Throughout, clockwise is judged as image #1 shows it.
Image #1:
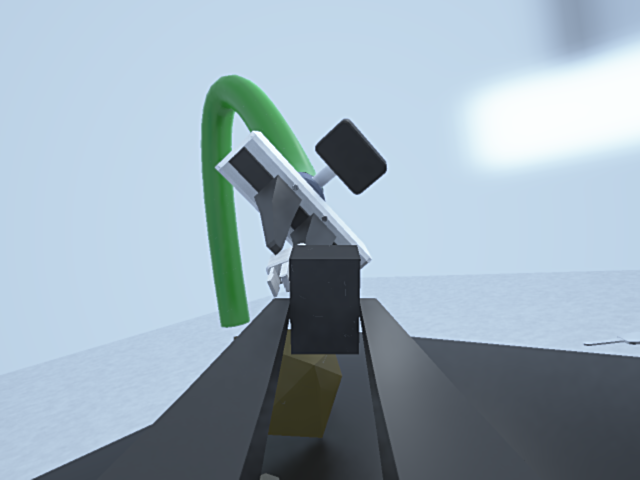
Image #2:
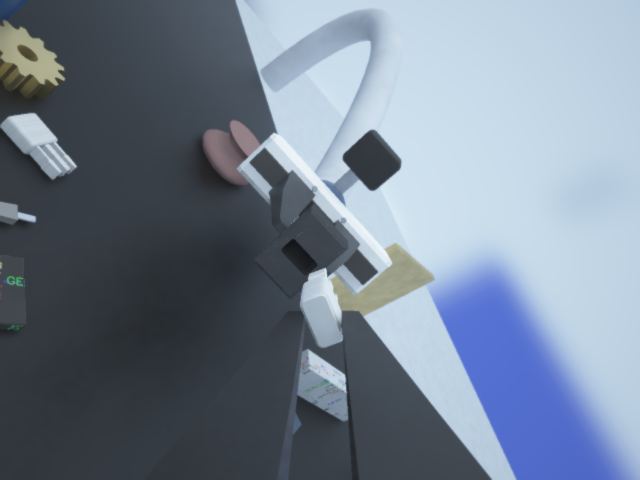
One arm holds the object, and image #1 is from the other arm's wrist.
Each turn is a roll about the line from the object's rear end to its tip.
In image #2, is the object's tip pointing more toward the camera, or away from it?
Away
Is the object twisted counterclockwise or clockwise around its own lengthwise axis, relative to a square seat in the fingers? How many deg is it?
21.5 degrees clockwise
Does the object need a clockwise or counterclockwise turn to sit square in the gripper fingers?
Counterclockwise
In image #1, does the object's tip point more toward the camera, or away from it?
Toward
